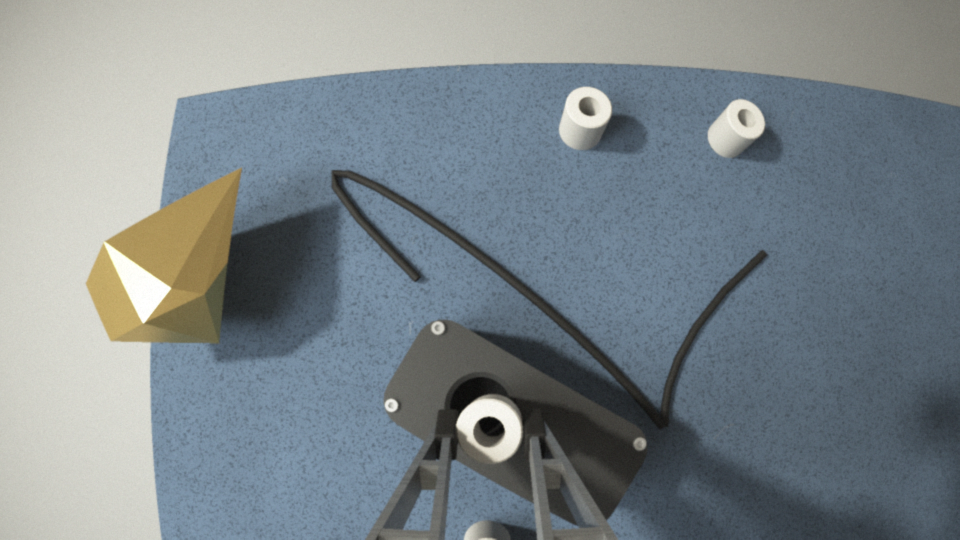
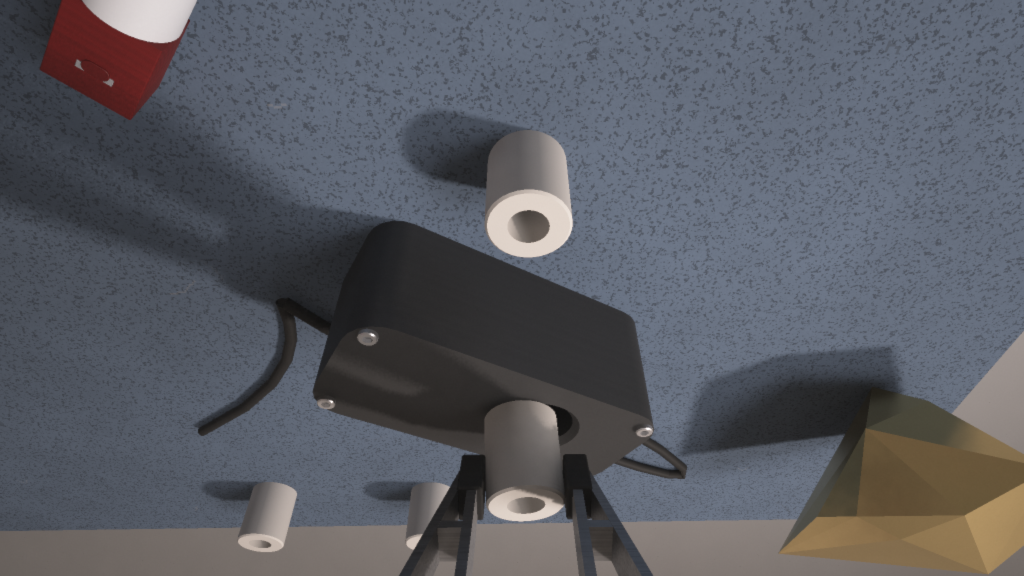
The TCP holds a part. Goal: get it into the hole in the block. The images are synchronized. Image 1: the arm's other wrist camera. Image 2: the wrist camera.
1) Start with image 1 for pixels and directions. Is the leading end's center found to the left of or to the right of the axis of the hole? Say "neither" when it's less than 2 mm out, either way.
right
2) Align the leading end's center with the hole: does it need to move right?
no
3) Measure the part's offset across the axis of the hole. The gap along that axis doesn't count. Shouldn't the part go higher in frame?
Yes
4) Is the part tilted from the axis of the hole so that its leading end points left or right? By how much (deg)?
3.1° right
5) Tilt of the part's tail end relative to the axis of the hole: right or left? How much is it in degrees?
3.1° left
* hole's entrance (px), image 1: (480, 407)
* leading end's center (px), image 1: (493, 422)
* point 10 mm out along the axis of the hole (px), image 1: (480, 410)
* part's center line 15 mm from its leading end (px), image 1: (491, 427)
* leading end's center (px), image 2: (520, 420)
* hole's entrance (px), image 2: (535, 428)
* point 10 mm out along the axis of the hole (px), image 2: (536, 457)
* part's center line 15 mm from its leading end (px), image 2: (523, 465)
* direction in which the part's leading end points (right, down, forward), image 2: [-0.05, -0.72, 0.69]
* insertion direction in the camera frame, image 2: [0.00, -0.72, 0.70]
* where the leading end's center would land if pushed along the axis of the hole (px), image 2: (520, 418)
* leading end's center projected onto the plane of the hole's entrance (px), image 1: (493, 422)
